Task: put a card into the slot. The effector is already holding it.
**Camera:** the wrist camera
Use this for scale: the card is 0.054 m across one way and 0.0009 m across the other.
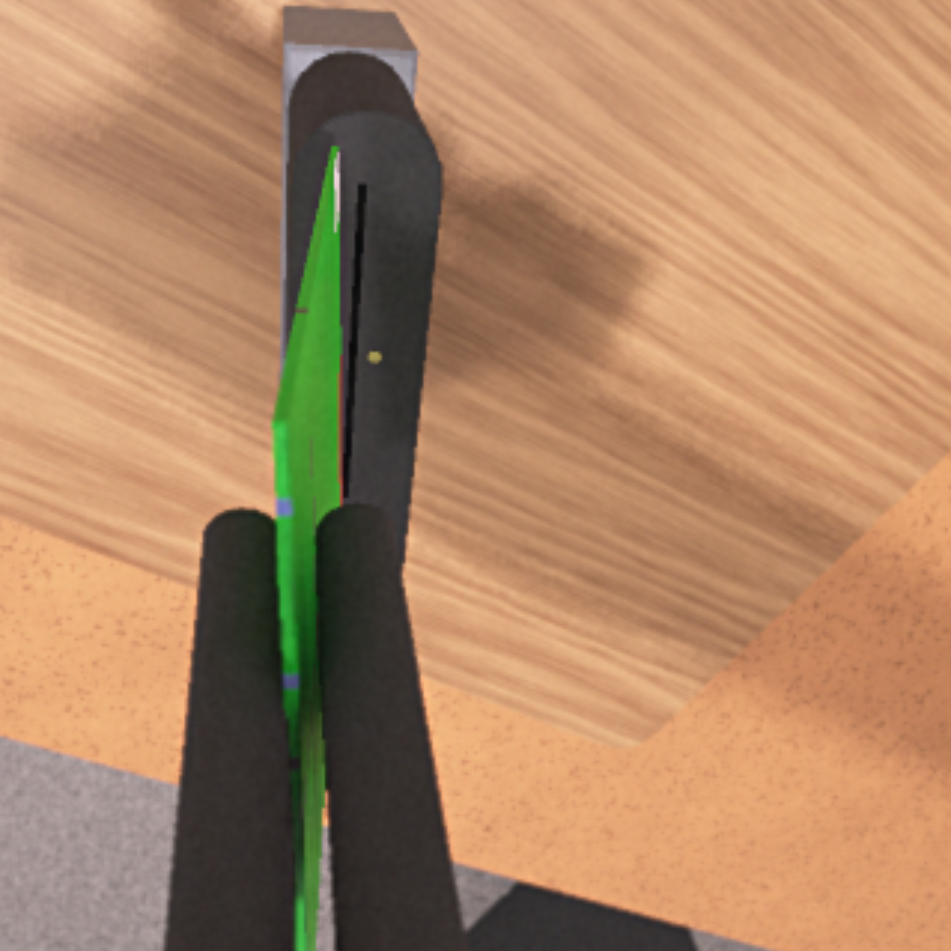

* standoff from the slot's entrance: 9.1 mm
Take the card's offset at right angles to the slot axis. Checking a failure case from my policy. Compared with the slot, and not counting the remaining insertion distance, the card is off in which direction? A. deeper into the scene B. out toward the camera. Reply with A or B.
B
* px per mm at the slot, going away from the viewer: 5.7
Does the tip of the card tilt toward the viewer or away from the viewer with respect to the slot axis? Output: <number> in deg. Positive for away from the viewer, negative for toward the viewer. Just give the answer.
6
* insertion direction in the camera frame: [-0.10, -0.56, 0.82]
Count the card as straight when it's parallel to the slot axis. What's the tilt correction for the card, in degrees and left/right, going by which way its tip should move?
4° left
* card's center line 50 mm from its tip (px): (320, 514)
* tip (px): (337, 339)
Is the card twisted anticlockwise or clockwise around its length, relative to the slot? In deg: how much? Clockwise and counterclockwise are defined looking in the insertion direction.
anticlockwise, 3°
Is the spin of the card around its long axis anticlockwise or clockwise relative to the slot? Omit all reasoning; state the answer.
anticlockwise
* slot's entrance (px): (352, 355)
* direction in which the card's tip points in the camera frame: [-0.01, -0.48, 0.88]
